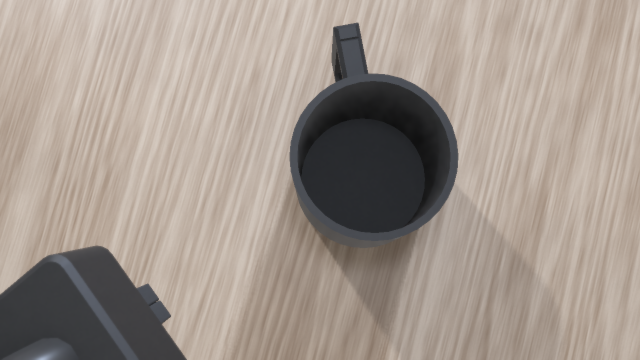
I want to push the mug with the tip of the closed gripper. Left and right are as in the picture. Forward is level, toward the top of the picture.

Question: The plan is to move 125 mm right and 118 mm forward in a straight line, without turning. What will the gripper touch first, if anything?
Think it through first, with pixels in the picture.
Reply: Path of the gripper's tip: (147, 309) to (469, 6)
Height above the table: 148 mm to 148 mm
Nothing is in the way.
Answer: Nothing
